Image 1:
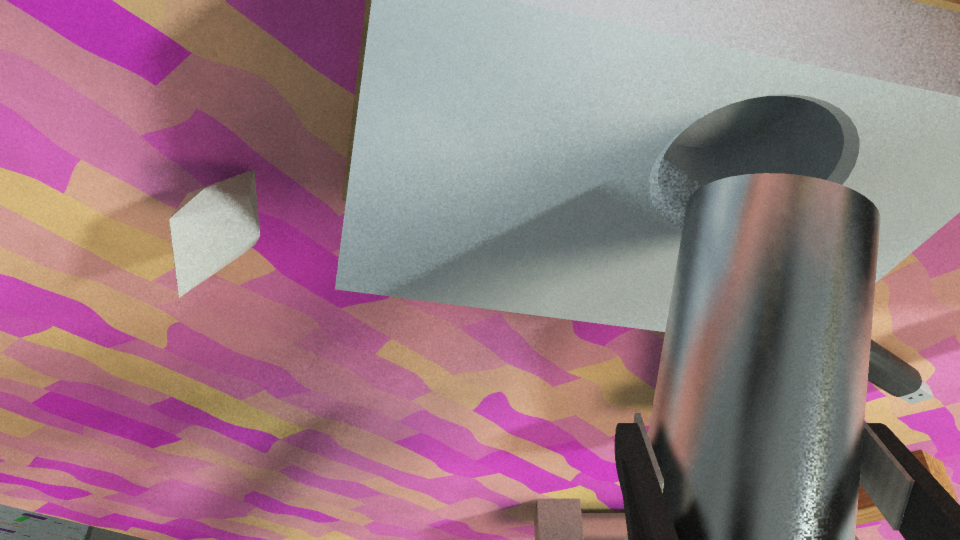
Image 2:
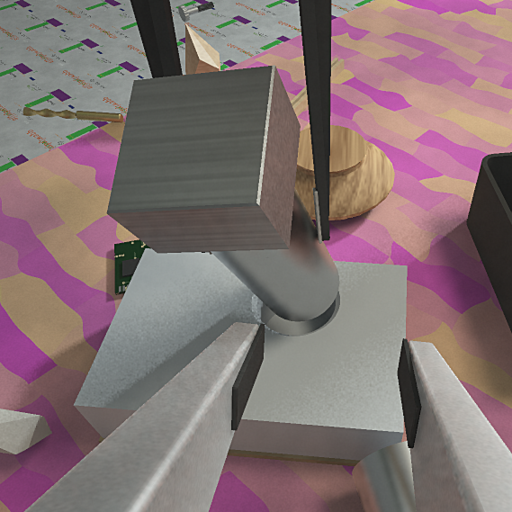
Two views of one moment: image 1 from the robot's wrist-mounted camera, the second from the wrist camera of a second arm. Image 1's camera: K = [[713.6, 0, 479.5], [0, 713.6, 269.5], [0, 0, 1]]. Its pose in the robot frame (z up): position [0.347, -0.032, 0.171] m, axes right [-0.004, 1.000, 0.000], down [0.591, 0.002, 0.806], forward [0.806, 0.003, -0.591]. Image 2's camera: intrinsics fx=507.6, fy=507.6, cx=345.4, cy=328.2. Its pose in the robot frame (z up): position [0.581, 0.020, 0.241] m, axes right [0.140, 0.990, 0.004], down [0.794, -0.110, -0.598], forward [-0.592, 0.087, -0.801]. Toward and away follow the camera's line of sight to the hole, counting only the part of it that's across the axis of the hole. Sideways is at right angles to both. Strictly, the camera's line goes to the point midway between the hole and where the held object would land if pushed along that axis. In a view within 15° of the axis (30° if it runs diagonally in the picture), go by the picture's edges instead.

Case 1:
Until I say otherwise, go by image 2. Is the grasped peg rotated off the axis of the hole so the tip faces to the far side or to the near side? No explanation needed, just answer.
Far side

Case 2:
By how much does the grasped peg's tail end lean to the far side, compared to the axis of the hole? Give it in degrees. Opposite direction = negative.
-19

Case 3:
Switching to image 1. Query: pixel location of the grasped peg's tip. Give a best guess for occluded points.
[778, 216]

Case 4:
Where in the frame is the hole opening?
[750, 173]

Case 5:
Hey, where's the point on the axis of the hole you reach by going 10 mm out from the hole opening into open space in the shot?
[763, 214]

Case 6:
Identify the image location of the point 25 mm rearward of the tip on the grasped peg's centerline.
[761, 351]

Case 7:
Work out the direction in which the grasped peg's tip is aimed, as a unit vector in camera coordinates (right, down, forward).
[0.24, -0.93, 0.30]

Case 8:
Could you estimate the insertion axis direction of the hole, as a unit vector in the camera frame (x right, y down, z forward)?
[0.00, -0.81, 0.59]

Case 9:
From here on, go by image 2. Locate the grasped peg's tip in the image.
[300, 284]

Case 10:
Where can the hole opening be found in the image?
[295, 300]

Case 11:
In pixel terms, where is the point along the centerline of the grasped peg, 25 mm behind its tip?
[281, 258]

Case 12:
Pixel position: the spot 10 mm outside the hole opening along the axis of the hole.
[294, 284]

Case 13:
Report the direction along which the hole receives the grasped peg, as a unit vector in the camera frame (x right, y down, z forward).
[0.00, 0.60, 0.80]

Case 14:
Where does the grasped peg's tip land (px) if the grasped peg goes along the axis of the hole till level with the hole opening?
[302, 300]

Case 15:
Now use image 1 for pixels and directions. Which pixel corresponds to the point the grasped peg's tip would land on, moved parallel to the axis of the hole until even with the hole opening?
[764, 174]

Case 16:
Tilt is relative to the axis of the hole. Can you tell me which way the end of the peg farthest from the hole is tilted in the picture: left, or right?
Left

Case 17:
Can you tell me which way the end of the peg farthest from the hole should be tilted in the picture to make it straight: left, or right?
Right
